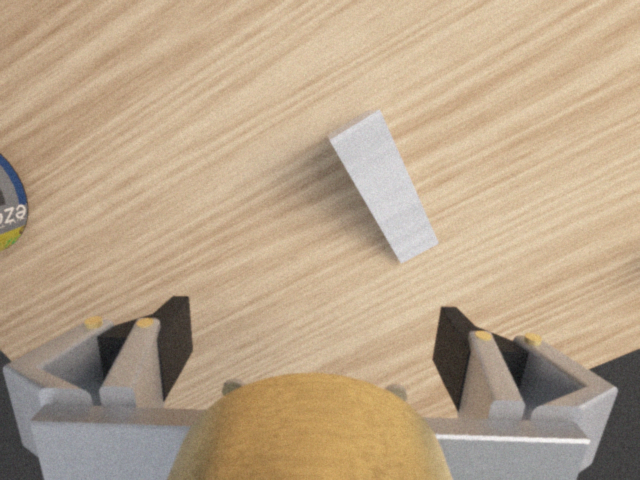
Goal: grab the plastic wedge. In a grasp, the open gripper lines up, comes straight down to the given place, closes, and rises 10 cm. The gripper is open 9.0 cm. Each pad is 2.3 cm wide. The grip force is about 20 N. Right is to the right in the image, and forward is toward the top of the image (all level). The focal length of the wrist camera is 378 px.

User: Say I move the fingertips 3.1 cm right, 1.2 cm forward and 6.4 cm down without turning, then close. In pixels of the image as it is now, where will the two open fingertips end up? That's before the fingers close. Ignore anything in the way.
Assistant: (289, 238) and (462, 246)

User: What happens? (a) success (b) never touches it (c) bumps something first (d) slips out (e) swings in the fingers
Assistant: d
